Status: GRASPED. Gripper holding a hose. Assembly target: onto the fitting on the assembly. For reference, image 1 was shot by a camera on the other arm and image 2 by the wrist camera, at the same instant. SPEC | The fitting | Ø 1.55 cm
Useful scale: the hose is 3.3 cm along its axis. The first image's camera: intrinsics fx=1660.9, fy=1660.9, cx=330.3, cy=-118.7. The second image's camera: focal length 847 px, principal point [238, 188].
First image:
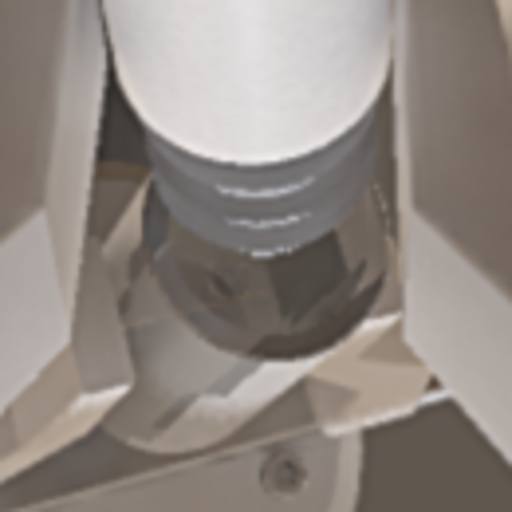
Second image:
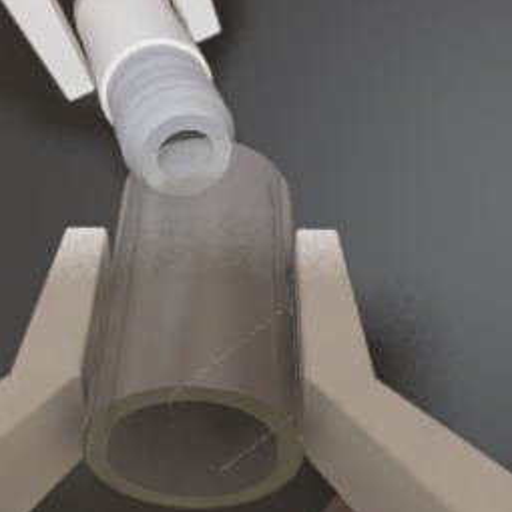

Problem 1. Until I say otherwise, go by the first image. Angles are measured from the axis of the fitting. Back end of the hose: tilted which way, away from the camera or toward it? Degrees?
Away from the camera, 5°
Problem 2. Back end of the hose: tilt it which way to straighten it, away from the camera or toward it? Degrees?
Toward the camera, 5°
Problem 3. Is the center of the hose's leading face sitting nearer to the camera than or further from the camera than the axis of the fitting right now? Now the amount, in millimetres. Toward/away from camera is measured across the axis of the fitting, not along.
0 mm
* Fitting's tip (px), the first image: [264, 171]
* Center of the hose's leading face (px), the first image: [270, 230]
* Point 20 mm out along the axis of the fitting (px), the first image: [272, 274]
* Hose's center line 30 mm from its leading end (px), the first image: [177, 332]
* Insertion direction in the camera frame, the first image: [0.00, -0.56, -0.83]
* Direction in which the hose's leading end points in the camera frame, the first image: [0.31, -0.48, -0.82]
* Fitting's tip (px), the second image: [186, 156]
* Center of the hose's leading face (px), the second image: [207, 202]
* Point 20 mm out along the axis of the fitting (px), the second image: [224, 242]
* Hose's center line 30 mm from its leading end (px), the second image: [194, 420]
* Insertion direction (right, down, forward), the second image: [-0.26, -0.51, 0.82]
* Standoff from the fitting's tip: 11 mm
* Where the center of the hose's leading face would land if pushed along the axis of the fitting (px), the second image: [187, 157]
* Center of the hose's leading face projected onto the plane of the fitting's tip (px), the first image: [265, 169]
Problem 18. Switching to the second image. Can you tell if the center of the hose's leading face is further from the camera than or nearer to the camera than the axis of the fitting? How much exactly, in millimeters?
0 mm
